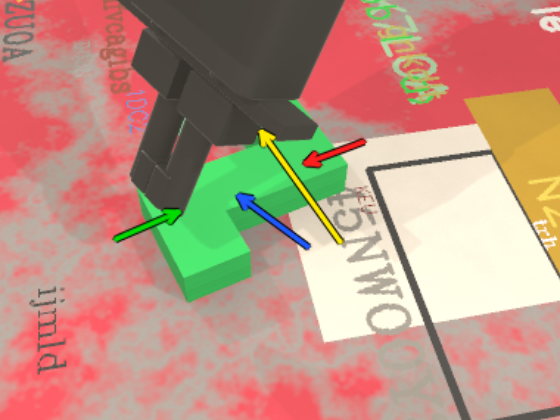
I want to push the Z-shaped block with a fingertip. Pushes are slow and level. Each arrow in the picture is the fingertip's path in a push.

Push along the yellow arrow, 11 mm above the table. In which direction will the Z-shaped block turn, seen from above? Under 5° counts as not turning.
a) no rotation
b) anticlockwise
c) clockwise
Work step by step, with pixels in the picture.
The push goes from [340, 241] to [261, 131].
In the picture, it goes mostly up.
The center of mass is at [244, 189].
The push's line passes right of the center of mass.
Pushing up, right of the center of mass, turns it counterclockwise.
Answer: b
